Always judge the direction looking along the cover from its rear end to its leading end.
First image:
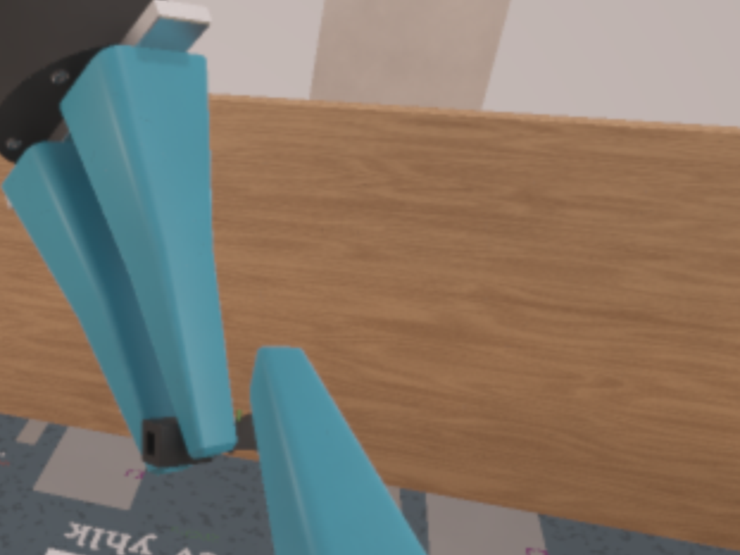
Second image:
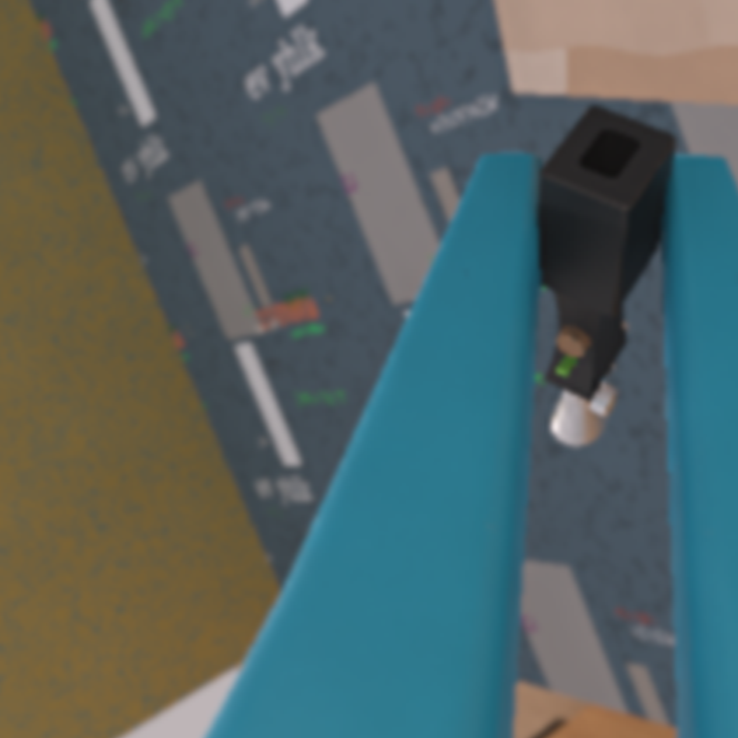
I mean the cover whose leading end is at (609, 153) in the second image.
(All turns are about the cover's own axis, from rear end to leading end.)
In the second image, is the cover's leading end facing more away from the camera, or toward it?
Toward
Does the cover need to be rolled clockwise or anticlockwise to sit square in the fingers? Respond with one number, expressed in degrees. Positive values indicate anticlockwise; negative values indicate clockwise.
-26
